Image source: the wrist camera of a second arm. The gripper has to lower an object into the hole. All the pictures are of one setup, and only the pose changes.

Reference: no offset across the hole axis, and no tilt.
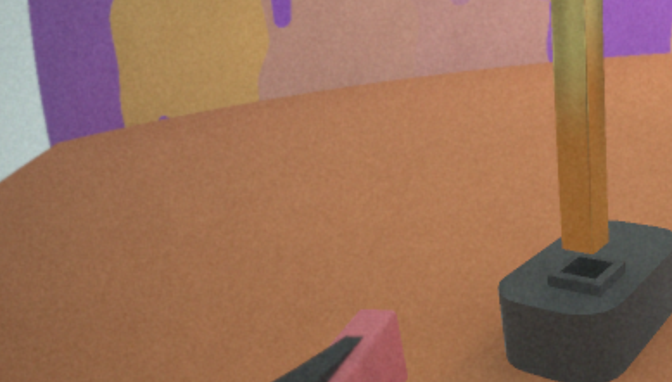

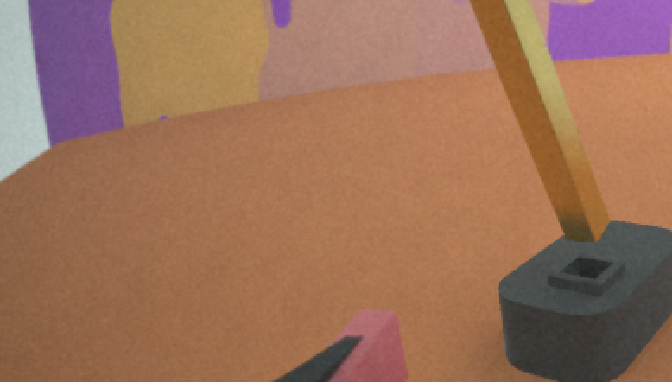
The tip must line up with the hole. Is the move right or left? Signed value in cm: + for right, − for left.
-0.10
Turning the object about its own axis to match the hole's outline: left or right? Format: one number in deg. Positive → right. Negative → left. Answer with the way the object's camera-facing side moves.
0
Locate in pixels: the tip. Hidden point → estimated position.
(588, 230)
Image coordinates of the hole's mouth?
(586, 267)

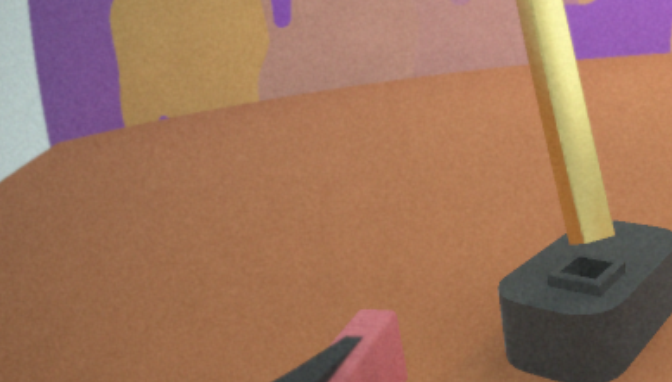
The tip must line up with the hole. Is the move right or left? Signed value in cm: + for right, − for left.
-0.18
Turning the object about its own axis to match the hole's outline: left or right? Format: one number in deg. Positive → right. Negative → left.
32
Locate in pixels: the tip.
(592, 239)
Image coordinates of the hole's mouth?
(586, 267)

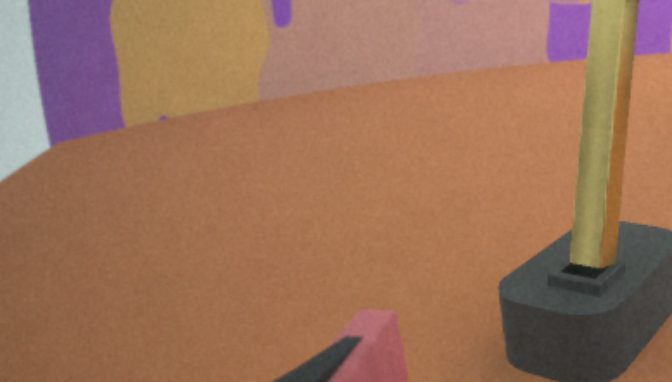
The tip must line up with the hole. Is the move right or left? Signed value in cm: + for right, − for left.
-0.18
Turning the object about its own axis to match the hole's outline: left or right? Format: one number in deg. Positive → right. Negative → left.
0
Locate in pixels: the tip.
(592, 262)
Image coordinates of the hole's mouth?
(586, 267)

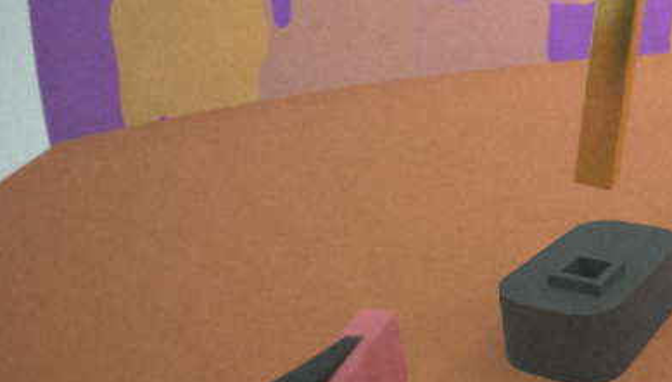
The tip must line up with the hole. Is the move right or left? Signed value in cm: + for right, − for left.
-0.38
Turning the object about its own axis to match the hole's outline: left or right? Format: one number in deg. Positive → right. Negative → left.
-11
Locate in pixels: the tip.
(597, 179)
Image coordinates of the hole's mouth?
(586, 267)
